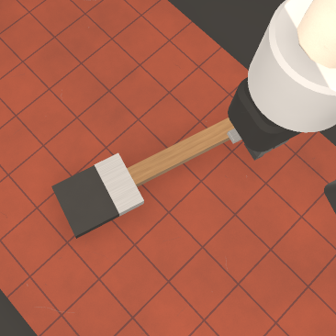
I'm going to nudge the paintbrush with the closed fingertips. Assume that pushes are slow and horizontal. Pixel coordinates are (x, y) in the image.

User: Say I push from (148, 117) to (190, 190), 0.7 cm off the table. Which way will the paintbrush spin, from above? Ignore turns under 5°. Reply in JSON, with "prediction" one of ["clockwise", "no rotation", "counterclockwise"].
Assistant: {"prediction": "clockwise"}
